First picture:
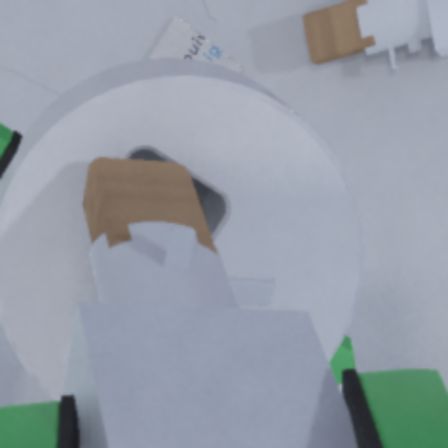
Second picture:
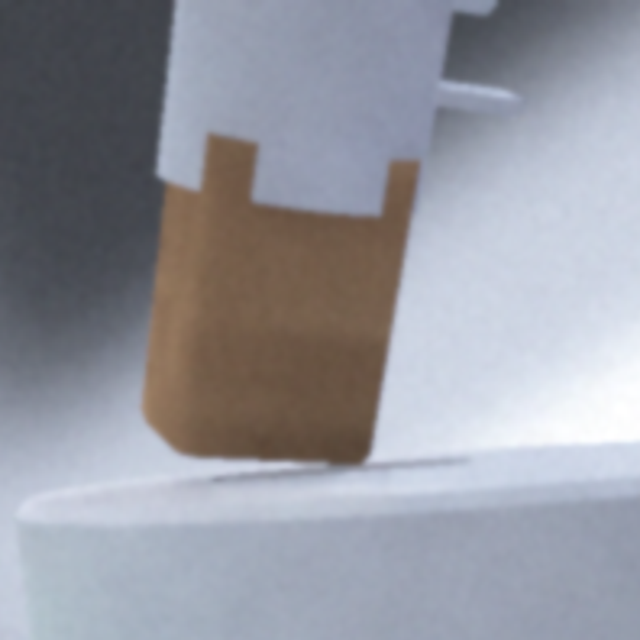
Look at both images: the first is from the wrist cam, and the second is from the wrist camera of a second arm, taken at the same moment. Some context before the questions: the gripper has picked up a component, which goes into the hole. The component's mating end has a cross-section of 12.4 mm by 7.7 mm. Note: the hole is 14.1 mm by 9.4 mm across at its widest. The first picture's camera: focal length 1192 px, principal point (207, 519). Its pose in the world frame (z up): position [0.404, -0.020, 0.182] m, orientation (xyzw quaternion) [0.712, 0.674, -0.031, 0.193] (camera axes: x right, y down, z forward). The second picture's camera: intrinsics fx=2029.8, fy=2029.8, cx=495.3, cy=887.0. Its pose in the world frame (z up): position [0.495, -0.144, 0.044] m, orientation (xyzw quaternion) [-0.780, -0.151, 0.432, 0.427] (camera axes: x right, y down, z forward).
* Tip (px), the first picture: (134, 186)
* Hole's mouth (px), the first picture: (166, 206)
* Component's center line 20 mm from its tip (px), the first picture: (164, 285)
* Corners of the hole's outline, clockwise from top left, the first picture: (138, 142), (233, 203), (193, 266), (98, 208)
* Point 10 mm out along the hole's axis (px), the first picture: (175, 227)
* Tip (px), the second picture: (255, 441)
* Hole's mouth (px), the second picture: (344, 468)
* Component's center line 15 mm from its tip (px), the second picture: (293, 176)
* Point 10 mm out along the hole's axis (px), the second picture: (329, 290)
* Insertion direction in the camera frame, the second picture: [0.07, 0.97, 0.25]
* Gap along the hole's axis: 0.19 cm
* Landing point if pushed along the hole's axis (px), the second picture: (258, 474)
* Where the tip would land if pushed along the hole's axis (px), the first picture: (133, 182)
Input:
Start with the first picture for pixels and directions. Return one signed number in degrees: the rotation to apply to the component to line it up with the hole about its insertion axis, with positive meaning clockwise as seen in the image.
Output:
25
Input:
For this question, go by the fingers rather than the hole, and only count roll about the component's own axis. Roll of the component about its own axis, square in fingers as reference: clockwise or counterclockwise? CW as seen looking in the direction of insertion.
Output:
Clockwise
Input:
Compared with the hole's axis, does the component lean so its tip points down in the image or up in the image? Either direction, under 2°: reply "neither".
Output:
Up
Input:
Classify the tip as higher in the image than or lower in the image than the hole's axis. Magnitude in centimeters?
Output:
0.30 cm higher
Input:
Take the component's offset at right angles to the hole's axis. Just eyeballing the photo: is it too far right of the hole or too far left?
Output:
It's too far left.
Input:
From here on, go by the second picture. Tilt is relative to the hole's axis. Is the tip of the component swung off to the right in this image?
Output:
No.
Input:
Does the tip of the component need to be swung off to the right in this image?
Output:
Yes.
